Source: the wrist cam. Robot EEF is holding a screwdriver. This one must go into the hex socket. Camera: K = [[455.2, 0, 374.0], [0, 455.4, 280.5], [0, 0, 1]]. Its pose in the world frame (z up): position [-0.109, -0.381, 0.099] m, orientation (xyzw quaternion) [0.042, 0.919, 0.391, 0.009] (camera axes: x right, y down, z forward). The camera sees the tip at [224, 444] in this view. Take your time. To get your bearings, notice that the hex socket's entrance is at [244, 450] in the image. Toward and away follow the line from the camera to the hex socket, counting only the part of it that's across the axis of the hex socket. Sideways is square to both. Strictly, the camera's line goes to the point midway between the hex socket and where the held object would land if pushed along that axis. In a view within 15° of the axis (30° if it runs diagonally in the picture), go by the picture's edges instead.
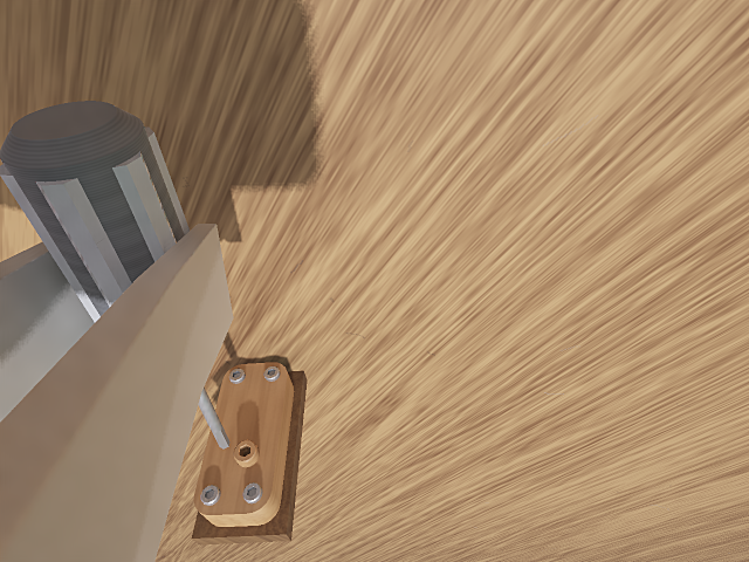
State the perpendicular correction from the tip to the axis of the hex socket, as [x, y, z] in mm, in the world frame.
[-4.7, 0.0, 0.0]
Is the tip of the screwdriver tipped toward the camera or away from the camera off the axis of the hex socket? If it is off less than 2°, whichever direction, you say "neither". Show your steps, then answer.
If it were straight, the screwdriver would be seen about 33° from end-on
It's seen about 33° from end-on
Its rear end leans 33 - 33 = 0°
Answer: neither
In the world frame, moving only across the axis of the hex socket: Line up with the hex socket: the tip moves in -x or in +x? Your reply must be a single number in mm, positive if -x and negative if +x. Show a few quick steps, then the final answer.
Move right ≈ 3.5 mm, along [-0.75, 0.00, -0.66]
Move away from the camera ≈ -3.0 mm, along [0.66, 0.00, -0.75]
x: 3.5 × -0.75 + -3.0 × 0.66 = -4.6 mm
Answer: +4.6
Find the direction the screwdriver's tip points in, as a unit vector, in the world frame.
[0.06, 1.00, 0.07]
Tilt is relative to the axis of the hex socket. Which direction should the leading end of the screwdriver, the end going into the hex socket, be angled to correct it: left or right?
right
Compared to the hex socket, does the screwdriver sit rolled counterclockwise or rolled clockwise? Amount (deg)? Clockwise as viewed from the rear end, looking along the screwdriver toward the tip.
Can't tell exactly from this view: probably between 12° clockwise and 19° counterclockwise. I'd look again from closer, or from another side.
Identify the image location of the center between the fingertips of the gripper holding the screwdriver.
[158, 274]
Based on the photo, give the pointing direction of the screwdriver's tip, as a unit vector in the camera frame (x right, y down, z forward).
[0.02, 0.74, 0.67]
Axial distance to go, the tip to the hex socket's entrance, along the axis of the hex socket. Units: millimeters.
5.0 mm
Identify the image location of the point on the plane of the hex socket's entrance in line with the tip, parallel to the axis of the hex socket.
[230, 451]
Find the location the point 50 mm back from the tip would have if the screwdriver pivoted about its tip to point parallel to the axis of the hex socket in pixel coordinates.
[153, 348]
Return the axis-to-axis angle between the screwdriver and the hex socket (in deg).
5°
